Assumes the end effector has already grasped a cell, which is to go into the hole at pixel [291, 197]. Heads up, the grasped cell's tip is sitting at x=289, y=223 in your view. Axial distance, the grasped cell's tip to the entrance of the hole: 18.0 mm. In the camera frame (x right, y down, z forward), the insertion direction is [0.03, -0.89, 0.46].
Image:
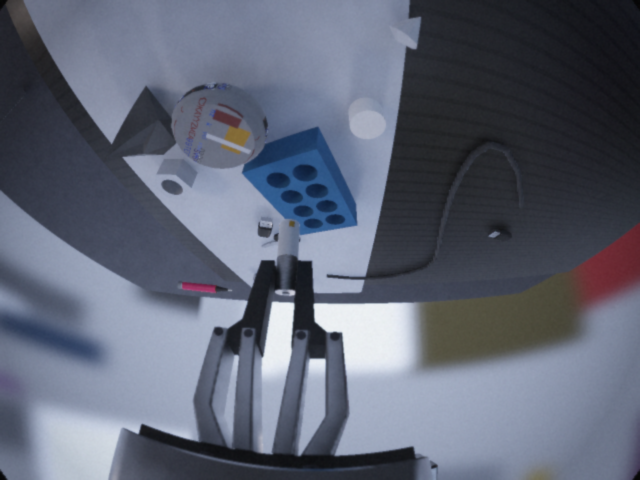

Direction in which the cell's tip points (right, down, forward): [-0.01, -0.88, 0.47]
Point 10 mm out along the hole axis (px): x=290, y=208
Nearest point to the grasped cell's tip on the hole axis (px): x=289, y=218
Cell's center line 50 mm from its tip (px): x=285, y=292

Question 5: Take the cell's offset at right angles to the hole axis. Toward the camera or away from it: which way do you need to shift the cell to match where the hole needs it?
Toward
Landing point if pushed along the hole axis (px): x=292, y=203

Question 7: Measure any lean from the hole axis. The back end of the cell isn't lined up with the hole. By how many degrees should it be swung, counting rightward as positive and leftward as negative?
-2°
